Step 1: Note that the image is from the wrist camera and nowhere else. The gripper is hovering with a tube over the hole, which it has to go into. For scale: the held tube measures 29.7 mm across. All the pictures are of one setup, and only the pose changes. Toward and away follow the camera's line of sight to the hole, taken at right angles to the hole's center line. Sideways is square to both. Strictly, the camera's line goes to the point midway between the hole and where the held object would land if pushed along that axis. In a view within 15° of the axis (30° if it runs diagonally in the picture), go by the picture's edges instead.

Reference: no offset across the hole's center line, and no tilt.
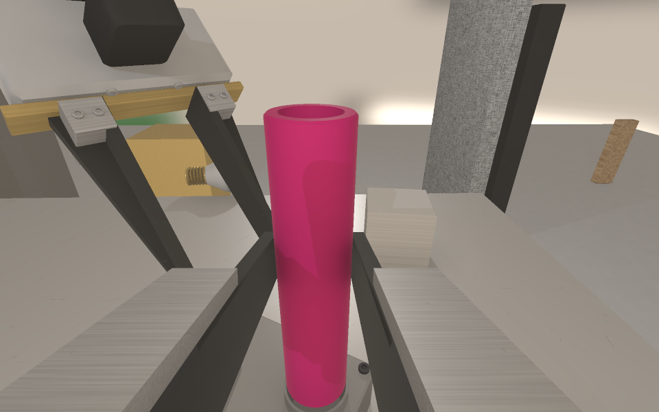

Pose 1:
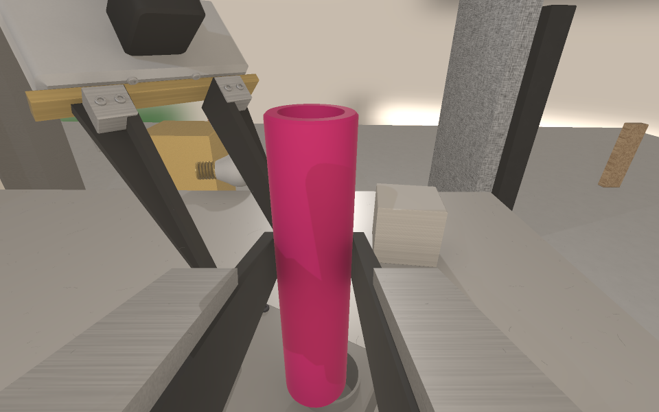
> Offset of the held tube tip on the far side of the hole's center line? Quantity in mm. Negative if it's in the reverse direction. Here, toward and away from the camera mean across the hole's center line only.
-3.3
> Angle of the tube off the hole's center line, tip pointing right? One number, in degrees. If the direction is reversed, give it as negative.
0.6
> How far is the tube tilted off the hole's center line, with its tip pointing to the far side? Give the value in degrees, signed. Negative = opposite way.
0.0
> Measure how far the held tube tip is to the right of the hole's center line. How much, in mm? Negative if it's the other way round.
-6.3
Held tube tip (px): (316, 377)

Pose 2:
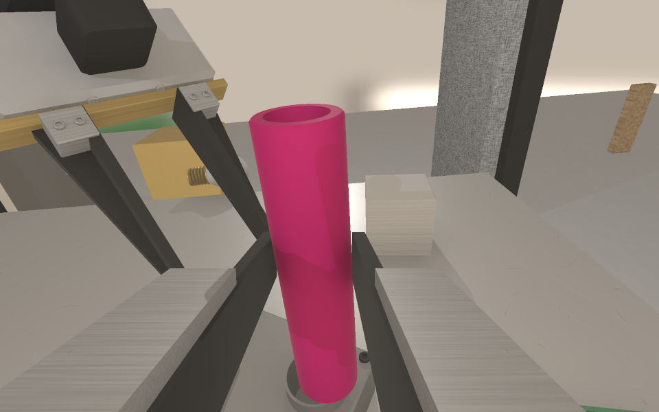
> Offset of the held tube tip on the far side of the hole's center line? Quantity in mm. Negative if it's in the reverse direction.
-1.4
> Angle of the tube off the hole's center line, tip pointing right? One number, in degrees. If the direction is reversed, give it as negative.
0.0
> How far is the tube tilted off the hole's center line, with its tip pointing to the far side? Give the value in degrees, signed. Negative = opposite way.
0.0
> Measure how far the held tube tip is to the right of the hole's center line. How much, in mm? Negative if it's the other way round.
5.9
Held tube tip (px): (327, 373)

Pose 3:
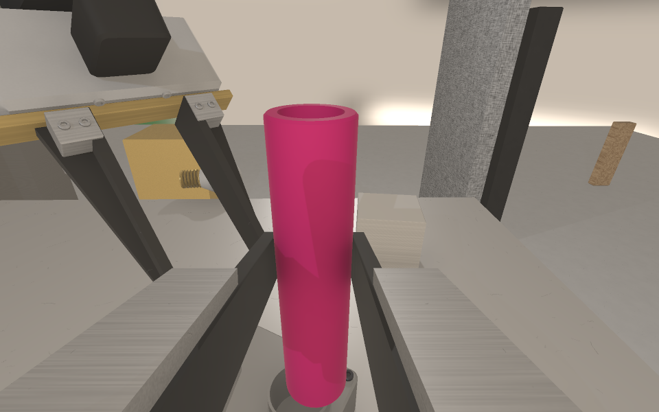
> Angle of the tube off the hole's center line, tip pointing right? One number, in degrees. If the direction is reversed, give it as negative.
0.3
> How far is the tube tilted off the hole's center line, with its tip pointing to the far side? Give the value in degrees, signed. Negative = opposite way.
0.0
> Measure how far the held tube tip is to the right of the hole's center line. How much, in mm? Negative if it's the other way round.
8.5
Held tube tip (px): (316, 377)

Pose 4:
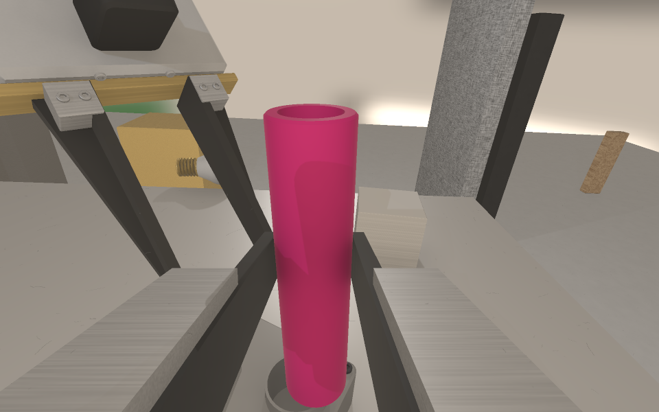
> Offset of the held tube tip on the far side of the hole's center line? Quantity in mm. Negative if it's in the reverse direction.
0.1
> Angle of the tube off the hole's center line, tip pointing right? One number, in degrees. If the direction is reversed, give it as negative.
2.8
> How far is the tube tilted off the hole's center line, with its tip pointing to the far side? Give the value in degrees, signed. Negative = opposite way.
-0.5
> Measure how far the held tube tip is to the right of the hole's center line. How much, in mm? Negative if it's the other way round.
9.1
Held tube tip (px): (316, 377)

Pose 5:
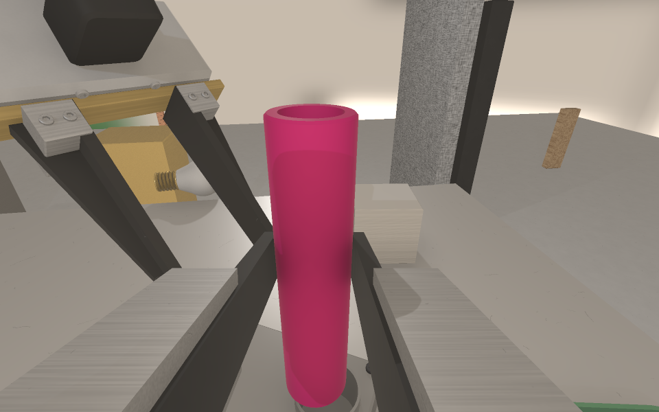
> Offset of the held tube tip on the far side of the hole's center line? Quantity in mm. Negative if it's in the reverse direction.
4.5
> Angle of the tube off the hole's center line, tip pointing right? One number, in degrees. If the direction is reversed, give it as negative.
-0.4
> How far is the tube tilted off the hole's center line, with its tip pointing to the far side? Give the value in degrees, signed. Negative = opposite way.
-0.5
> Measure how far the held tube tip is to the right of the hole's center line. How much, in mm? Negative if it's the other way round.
-5.4
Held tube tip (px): (316, 377)

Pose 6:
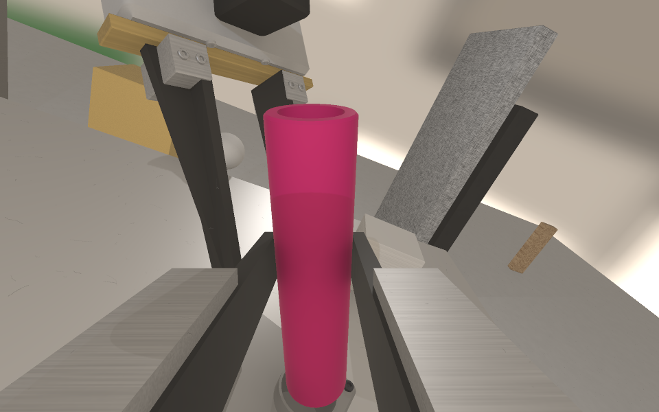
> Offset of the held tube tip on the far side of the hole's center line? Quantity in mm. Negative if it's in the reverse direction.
0.0
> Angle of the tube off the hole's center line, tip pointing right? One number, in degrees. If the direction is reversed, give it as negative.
18.8
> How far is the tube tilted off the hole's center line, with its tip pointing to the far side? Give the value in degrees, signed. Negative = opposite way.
11.5
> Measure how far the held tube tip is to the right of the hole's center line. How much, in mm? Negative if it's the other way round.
-0.1
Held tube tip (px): (316, 377)

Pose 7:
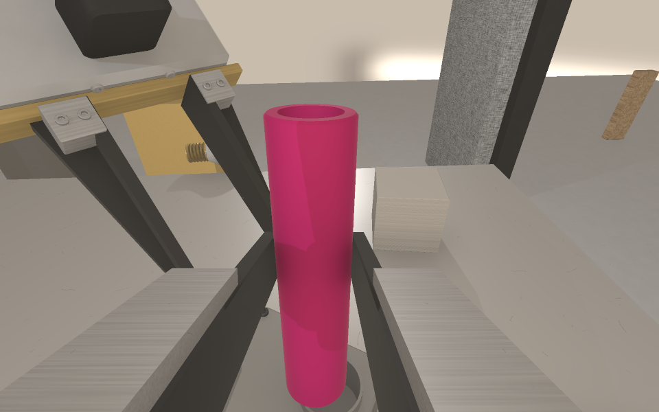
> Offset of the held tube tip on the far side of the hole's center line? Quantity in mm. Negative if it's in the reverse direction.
1.0
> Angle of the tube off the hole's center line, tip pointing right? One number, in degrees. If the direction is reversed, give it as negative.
-1.6
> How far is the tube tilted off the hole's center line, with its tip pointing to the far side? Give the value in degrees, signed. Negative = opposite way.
-7.1
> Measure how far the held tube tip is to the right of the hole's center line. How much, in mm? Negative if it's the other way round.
-7.1
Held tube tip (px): (316, 377)
